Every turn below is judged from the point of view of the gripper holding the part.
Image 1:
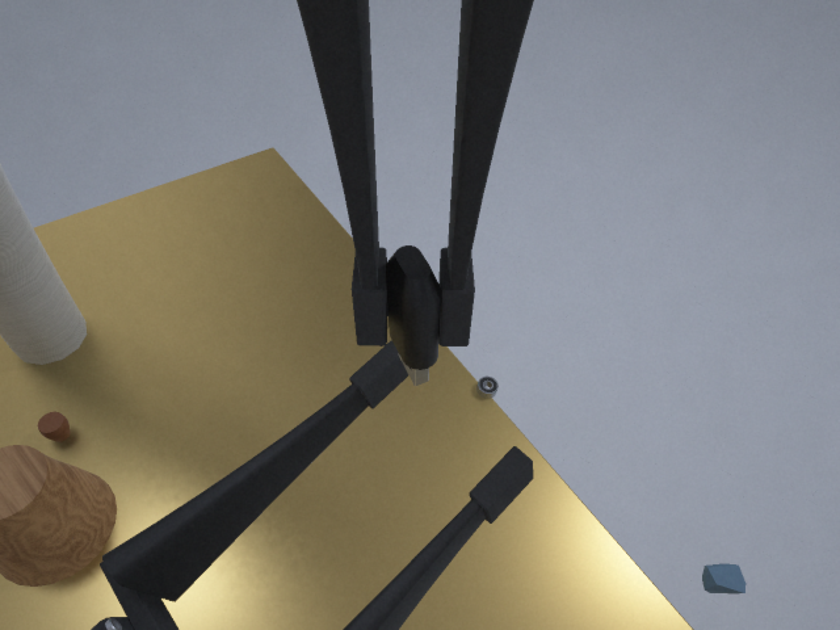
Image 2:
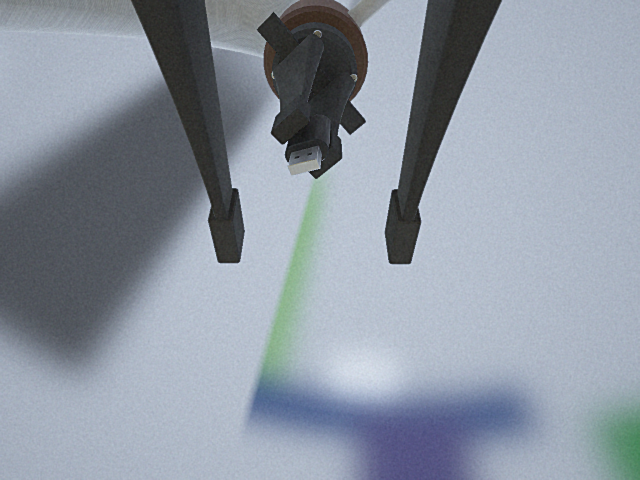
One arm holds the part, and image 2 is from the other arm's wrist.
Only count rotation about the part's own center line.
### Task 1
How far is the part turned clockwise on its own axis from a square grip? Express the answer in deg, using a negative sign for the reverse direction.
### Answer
-25
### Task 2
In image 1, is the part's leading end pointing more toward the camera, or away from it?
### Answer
Away
